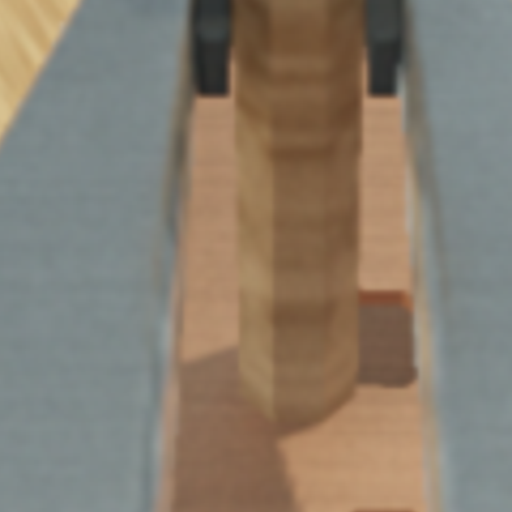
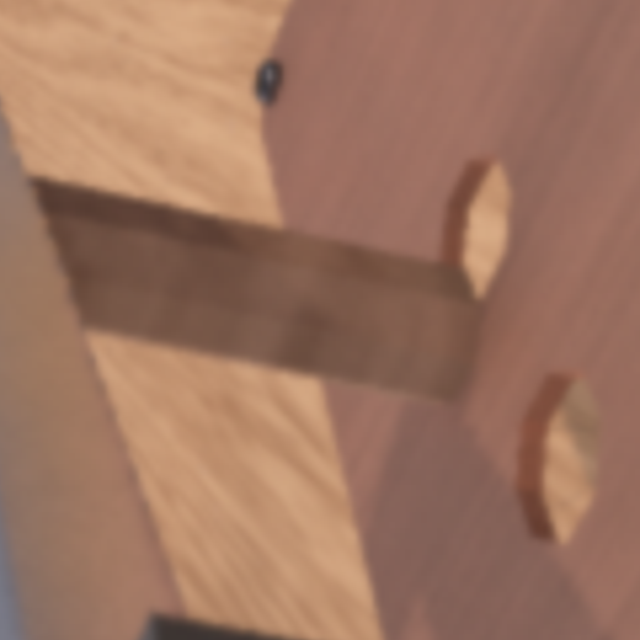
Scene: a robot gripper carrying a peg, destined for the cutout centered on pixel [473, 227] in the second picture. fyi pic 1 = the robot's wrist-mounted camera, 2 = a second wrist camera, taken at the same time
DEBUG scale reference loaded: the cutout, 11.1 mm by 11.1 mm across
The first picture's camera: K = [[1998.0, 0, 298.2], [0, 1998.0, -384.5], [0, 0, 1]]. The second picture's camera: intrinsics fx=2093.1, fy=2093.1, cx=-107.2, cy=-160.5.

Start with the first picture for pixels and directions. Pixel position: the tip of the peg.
[298, 375]
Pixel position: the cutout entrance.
[380, 336]
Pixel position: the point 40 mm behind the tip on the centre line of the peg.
[298, 18]
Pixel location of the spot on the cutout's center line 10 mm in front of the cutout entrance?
[382, 255]
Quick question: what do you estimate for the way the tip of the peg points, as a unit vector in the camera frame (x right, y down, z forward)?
[0.00, 0.88, 0.47]
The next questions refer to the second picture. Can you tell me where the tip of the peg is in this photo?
[449, 336]
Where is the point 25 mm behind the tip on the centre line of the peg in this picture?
[138, 270]
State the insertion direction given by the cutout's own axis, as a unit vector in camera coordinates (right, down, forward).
[0.97, 0.23, 0.12]
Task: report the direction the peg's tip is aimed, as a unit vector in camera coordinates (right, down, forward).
[0.97, 0.23, 0.12]
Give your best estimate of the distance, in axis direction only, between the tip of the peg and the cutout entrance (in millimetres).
0.2 mm
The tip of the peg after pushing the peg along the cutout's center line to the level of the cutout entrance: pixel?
[450, 337]
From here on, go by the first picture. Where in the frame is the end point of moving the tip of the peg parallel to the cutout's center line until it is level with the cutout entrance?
[298, 376]
